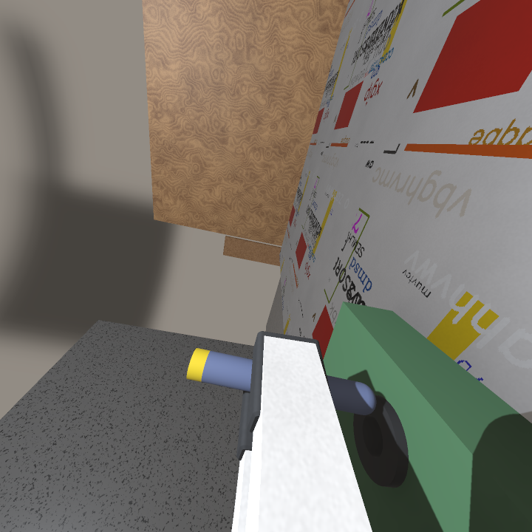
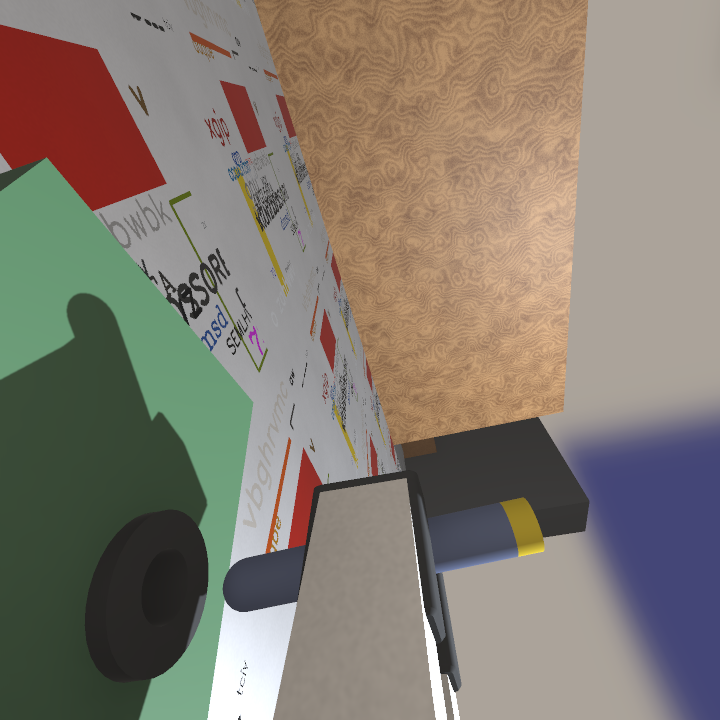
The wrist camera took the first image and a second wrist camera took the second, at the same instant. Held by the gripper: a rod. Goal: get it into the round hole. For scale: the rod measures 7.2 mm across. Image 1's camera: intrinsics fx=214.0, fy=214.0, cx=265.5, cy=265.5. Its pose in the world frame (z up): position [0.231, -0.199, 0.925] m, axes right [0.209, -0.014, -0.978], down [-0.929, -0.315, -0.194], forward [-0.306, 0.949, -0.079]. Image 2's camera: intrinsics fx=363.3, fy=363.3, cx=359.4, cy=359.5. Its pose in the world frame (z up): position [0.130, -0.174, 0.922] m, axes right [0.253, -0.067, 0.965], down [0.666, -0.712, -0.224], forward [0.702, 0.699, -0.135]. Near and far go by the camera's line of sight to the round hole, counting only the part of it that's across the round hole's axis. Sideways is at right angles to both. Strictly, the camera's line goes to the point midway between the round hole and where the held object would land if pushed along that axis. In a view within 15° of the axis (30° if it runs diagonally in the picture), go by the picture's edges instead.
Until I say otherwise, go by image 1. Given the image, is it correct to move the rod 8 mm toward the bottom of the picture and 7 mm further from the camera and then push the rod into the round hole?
No. Swing the rod's tail end 2.7 deg toward the bottom of the picture, pivoting on its leading end. Then make that move, and slide it straight in.
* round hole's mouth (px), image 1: (371, 435)
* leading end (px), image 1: (373, 400)
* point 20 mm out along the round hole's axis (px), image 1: (299, 425)
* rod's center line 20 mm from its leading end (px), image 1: (297, 385)
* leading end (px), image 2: (226, 588)
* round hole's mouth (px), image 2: (166, 585)
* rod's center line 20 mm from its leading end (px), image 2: (350, 562)
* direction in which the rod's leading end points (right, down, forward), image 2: [-0.96, 0.25, 0.09]
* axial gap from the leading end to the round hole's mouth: 3 mm
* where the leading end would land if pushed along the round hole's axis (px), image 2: (210, 590)
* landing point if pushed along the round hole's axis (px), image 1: (383, 402)
